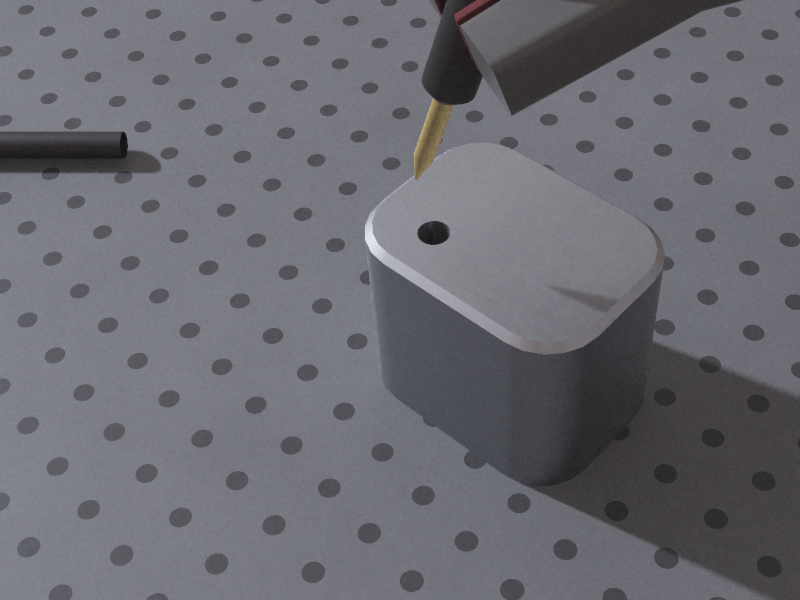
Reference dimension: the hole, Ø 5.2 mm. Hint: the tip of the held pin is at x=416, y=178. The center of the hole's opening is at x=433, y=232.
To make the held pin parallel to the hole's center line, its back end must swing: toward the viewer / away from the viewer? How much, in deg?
Away, 1°
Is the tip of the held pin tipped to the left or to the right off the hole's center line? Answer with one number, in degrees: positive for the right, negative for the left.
-17
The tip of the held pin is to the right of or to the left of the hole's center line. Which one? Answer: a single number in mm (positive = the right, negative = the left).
-2
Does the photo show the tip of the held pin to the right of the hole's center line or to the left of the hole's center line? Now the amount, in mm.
Left, 2 mm
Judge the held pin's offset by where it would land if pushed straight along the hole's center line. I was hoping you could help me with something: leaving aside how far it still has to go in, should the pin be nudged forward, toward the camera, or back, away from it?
back
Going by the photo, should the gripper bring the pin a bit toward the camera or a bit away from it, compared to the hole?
A bit away from the camera, 1 mm.
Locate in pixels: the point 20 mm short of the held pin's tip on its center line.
x=451, y=77
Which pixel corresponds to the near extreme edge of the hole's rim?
x=434, y=244
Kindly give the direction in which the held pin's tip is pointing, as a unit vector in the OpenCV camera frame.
[-0.24, 0.63, 0.74]
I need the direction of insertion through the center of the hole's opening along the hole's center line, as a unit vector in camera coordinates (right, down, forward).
[0.05, 0.65, 0.75]
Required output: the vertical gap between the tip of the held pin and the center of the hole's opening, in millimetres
12 mm
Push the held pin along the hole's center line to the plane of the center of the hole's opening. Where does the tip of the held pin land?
x=419, y=236
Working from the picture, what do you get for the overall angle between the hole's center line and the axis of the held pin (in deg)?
17°
